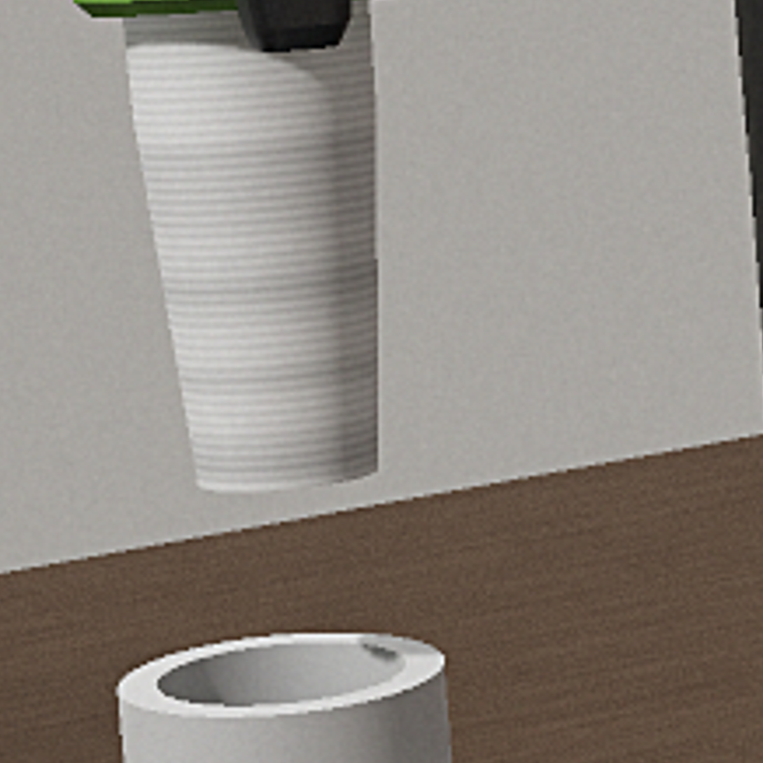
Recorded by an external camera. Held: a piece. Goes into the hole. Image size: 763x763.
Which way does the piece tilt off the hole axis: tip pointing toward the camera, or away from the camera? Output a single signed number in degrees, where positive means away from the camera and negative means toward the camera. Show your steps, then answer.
Tip at [288, 476]
20 mm back along its center line: [259, 159]
If it were straight, that would be at [262, 160]
The difference has a component of 2.4 px away from the camera
At about 2.04 px/mm, that's 2.4 / 2.04 = 1.2 mm
Its top leans asin(1.2 / 20) = 3° that way, so its tip points toward the camera
=> -3

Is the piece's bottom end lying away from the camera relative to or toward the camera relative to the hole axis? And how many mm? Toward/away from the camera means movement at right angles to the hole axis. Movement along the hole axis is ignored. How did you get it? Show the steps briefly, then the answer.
Tip at [288, 476], hole at [281, 673]
Gap along the axis ≈ 12.9 mm
Pushed straight in, it lands at [305, 676]
Its miss has a component of 5.0 px toward the camera
Scale that way ≈ 3.84 px/mm
Offset = 5.0 / 3.84 = 1.3 mm
=> 1.3 mm toward
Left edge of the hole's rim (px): [156, 684]
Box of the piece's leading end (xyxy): [198, 461, 378, 491]
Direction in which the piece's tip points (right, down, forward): [0.07, 0.99, 0.13]
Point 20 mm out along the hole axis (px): [255, 364]
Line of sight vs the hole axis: 76°
